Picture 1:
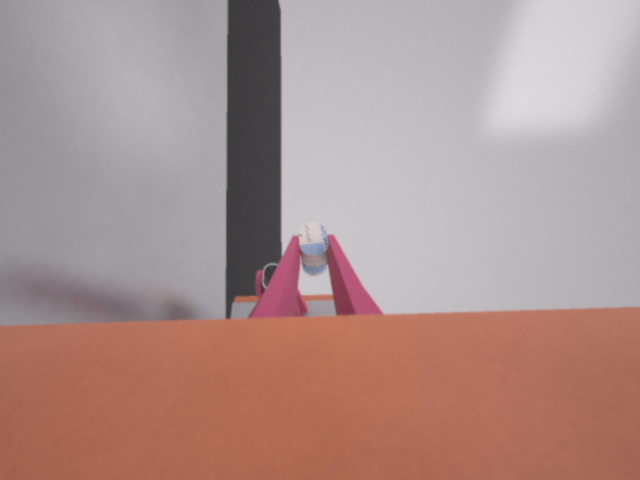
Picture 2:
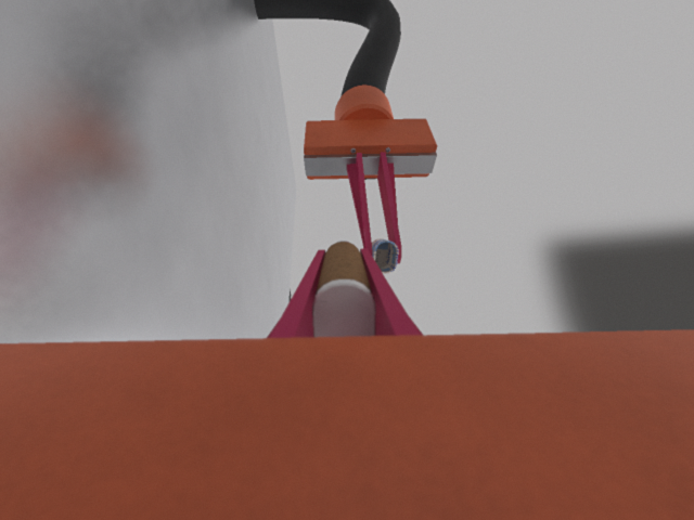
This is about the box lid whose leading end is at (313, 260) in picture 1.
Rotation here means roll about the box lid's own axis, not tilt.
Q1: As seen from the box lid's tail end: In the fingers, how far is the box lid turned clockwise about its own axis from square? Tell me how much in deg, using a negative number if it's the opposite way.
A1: -6

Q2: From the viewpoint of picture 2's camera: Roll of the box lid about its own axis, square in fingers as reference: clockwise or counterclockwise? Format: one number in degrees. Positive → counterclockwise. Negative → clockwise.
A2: -6

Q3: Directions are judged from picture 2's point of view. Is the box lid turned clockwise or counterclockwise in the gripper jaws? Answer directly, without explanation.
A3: clockwise
